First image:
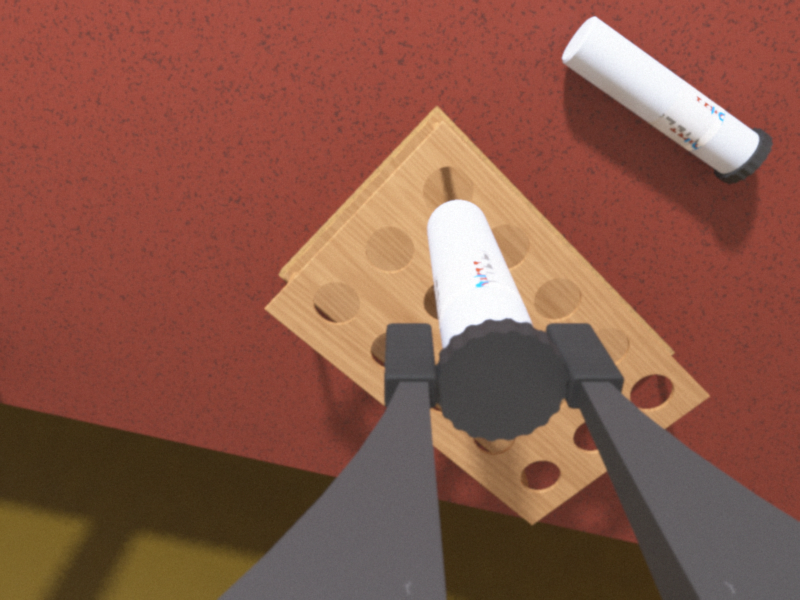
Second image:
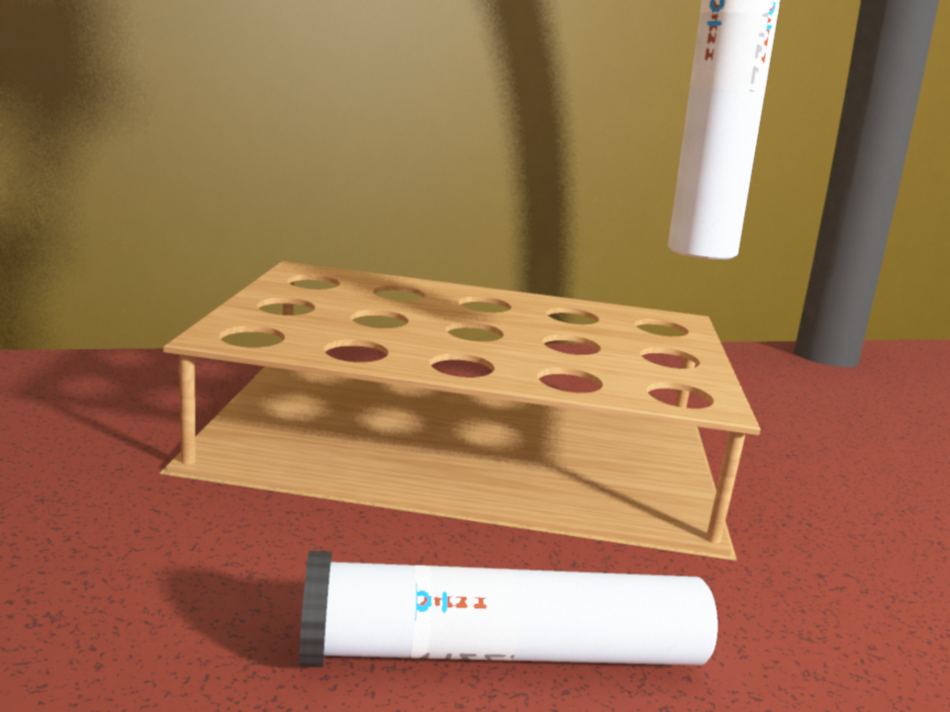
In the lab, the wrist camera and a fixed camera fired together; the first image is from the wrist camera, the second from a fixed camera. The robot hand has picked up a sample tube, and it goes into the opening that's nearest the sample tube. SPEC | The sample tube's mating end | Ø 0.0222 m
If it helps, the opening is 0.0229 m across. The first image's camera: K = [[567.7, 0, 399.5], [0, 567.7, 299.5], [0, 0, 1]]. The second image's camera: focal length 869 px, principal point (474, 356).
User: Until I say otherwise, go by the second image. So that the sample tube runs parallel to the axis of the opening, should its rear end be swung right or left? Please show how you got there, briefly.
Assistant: Tip at (701, 252)
50 mm back along its center line: (726, 93)
If it were straight, that would be at (733, 94)
The difference has a component of 7.1 px left
At about 3.33 px/mm, that's 7.1 / 3.33 = 2.1 mm
Its rear end leans asin(2.1 / 50) = 2° that way, so its tip points right
=> right
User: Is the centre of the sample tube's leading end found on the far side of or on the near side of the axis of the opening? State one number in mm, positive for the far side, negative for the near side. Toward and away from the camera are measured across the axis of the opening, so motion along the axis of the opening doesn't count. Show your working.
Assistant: The second image: tip at (701, 252), opening at (680, 395)
The first image: tip at (456, 228), opening at (448, 192)
Let g be the gap along the axis, d the offset away from the second image's camera, and s the offset to the right in the second image
s ≈ -2.1 mm
In the second image it looks 47.2 mm out along the axis: 0.93 g + 0.36 d = 47.2
In the first image it looks -1.3 mm across the axis (right is positive): -0.96 d - 0.28 s = -1.3
Solving: g = 50.0 mm, d = 2.0 mm
=> 2.0
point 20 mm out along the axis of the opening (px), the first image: (451, 202)
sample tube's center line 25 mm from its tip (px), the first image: (463, 253)
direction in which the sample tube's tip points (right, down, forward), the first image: [0.00, -0.44, 0.90]
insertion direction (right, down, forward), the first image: [0.00, -0.39, 0.92]
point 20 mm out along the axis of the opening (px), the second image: (691, 340)
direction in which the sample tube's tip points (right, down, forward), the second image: [-0.07, 0.95, 0.31]
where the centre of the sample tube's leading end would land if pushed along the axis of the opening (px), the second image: (674, 391)
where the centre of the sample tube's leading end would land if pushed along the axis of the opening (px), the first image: (447, 198)
